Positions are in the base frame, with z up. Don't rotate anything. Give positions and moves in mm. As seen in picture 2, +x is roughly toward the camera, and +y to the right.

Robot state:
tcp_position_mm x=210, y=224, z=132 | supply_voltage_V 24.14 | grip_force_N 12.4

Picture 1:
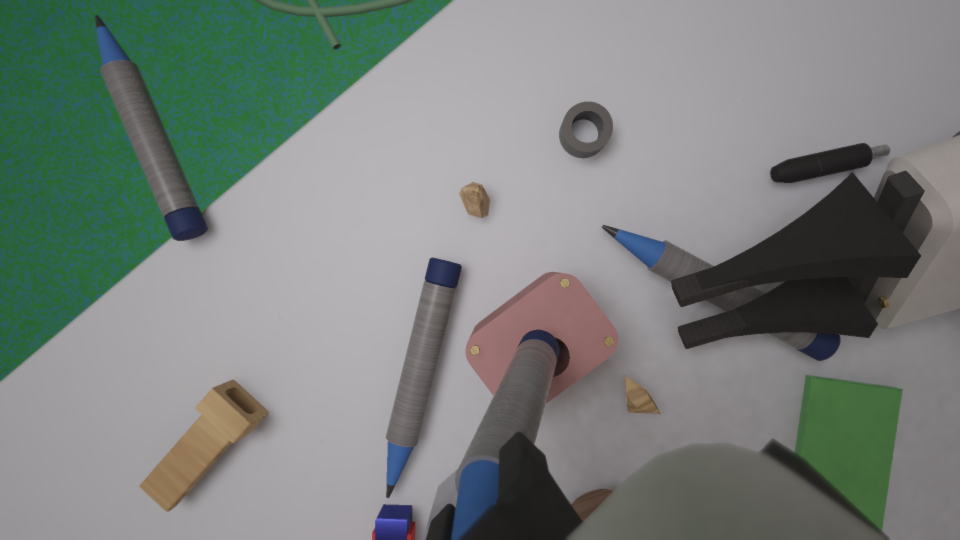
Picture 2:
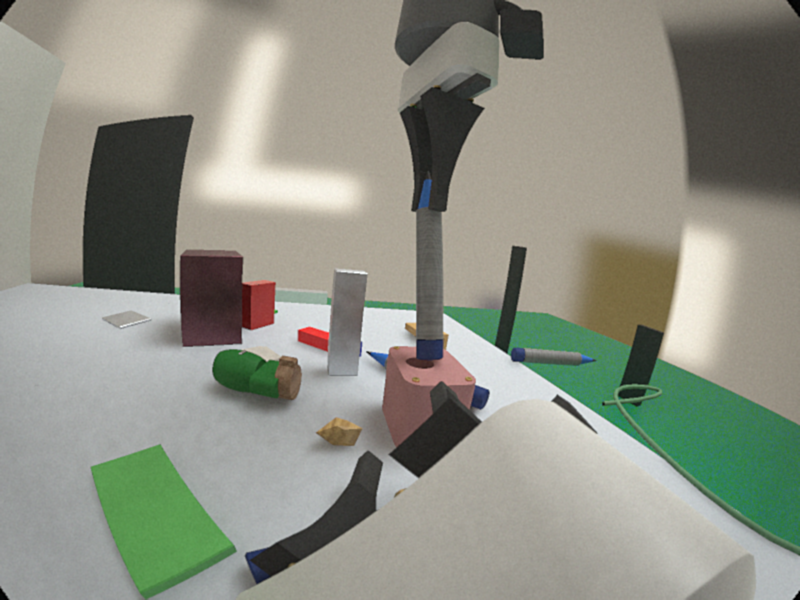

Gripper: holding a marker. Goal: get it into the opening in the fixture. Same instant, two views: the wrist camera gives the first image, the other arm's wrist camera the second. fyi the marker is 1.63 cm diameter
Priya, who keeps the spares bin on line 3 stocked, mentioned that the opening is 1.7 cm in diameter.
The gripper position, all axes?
x=210, y=224, z=132
